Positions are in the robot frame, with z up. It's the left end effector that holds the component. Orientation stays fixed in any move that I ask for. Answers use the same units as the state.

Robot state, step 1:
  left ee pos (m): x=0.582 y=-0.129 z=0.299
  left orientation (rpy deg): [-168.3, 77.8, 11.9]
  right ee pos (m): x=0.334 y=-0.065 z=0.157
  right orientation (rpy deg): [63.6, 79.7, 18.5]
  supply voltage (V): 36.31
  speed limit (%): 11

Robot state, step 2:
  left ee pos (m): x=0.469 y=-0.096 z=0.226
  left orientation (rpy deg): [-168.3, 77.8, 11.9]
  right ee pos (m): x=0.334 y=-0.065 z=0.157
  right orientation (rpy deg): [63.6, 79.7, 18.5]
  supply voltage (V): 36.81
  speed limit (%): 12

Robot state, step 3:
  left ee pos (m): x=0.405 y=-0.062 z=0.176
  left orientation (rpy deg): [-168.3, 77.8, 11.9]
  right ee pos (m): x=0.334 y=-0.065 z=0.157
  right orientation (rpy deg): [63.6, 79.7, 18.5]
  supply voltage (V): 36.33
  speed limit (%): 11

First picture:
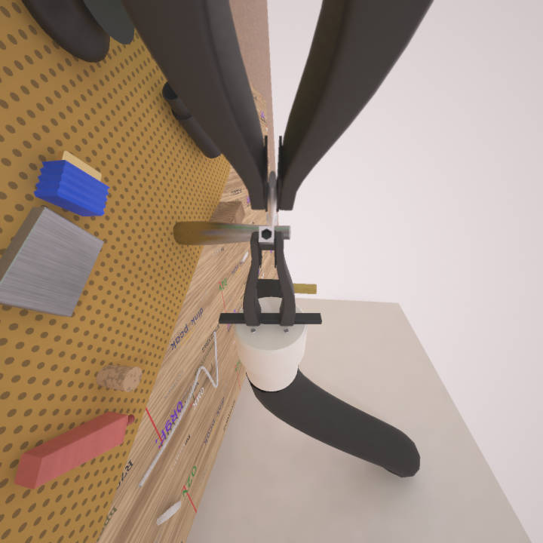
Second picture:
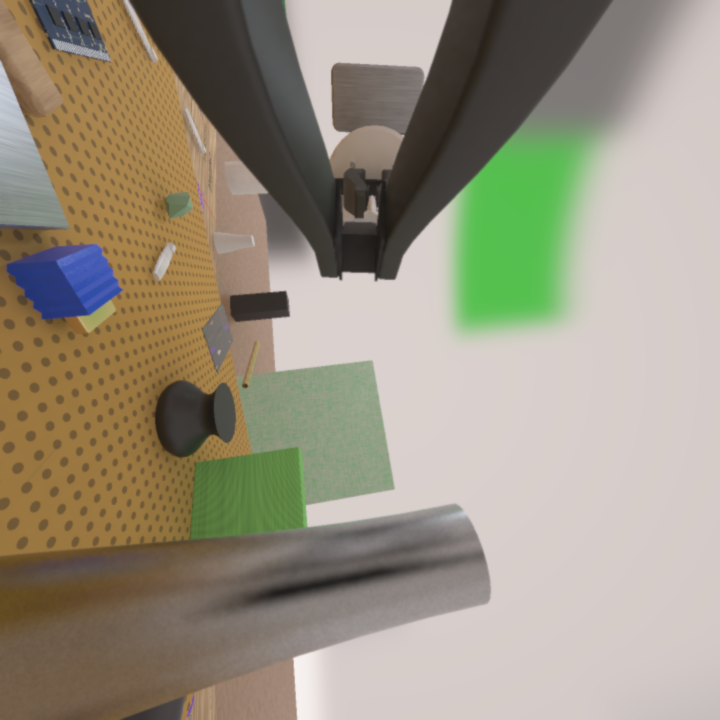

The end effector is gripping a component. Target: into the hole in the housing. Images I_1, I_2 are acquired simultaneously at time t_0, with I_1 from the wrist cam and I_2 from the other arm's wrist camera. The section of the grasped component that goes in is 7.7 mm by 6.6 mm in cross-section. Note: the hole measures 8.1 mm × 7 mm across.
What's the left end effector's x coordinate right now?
0.405
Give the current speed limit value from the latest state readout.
11%
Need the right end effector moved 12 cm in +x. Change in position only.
x=0.120 y=0.000 z=0.000
